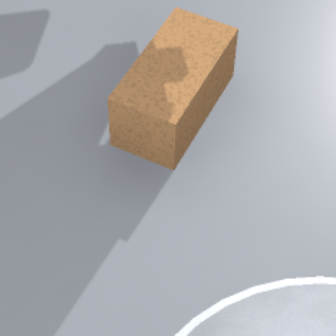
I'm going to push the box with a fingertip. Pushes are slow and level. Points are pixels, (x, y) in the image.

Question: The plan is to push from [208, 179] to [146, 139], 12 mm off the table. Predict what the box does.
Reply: It slides, and turns clockwise by about 30° (seen from above).
